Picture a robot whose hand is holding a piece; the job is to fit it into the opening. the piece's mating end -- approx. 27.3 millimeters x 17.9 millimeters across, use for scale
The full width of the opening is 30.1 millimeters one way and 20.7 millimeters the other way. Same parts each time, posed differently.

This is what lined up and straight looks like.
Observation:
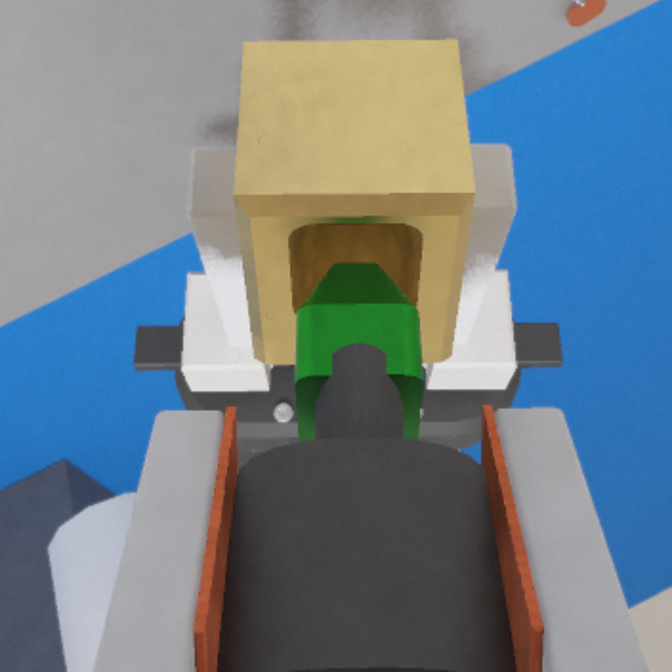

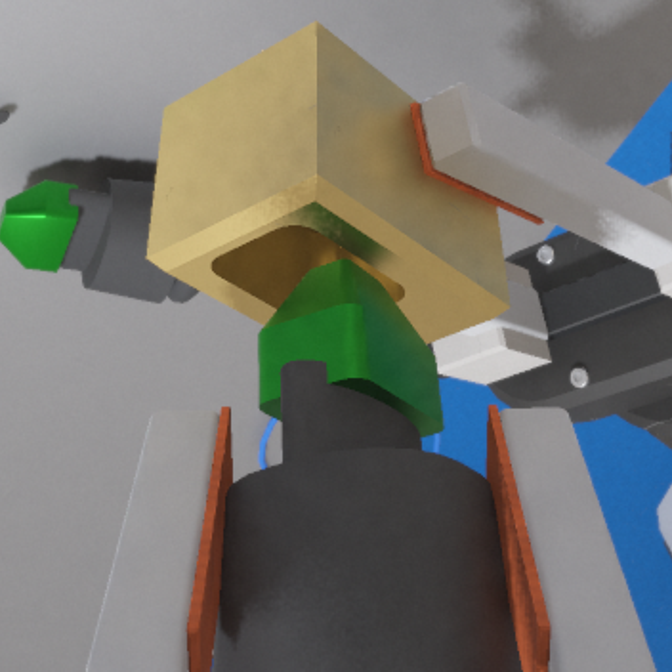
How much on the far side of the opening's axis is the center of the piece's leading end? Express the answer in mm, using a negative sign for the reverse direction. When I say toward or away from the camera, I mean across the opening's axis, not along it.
-5
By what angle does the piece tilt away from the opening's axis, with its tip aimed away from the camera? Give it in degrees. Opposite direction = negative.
-4
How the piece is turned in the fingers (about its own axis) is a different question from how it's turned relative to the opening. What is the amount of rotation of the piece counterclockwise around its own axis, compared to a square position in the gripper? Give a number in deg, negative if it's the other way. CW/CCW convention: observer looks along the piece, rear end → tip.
31
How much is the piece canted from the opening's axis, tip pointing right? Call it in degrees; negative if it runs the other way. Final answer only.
-2
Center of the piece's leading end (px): (344, 277)
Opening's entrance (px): (309, 280)
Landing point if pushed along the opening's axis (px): (344, 265)
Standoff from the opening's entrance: 2 mm

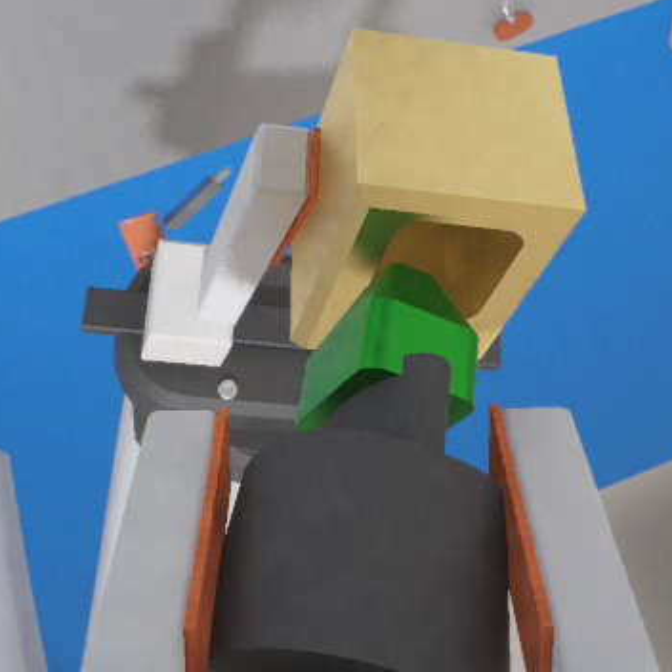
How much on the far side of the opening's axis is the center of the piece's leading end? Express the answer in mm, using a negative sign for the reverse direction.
-2
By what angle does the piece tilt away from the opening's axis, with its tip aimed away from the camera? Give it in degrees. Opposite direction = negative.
3
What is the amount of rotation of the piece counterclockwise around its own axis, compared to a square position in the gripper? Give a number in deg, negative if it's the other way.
-25
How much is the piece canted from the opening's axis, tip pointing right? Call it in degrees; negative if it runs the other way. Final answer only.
9
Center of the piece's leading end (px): (398, 284)
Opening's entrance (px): (439, 274)
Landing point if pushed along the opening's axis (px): (397, 270)
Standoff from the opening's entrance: 3 mm

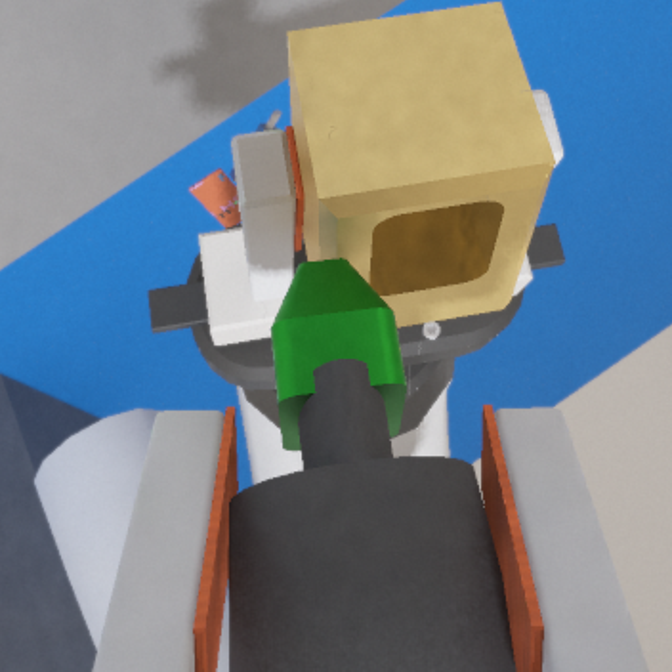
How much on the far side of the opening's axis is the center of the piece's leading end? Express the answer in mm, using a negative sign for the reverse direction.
-4
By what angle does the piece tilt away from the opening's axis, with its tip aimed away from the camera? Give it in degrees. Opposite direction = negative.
-1
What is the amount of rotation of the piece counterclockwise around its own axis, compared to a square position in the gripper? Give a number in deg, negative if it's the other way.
-1
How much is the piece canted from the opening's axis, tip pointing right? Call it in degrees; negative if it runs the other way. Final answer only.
3
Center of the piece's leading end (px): (322, 275)
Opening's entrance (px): (433, 251)
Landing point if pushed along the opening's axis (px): (320, 265)
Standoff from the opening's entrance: 2 mm

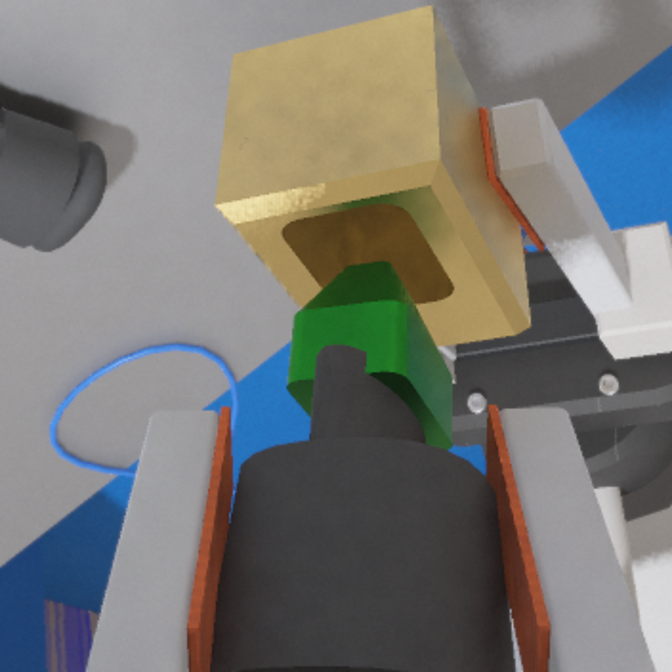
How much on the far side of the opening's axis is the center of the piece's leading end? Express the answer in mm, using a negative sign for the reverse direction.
3
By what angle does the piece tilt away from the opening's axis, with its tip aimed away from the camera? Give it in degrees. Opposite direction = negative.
0
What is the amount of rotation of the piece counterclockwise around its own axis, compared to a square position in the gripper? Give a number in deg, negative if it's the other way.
20
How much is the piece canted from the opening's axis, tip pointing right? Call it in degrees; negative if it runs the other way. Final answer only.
2
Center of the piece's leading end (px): (377, 281)
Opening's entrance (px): (370, 262)
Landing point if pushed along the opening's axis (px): (377, 272)
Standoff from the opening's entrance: 2 mm
